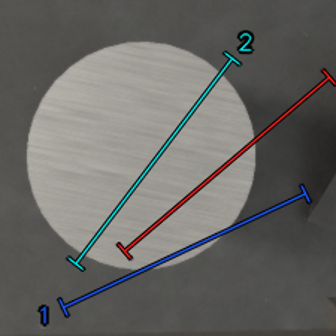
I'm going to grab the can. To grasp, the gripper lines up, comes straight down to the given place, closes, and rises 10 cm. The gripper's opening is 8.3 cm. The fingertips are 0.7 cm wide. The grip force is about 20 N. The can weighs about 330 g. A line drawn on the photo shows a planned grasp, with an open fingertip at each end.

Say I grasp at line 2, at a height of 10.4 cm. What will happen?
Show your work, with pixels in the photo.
Open fingertips: (75, 263) and (232, 58)
Way in: clear.
The fingers overlap it by 1.8 cm from their tips.
Width at the pads: 6.5 cm
Once gripped, the pads press on it head-on.
Weight: about 330 g
Center of mass: (133, 139), 0.6 cm horizontally from the middle of where it's gripped
The pads can hold that.
Answer: It's held firmly, and lifts cleanly.
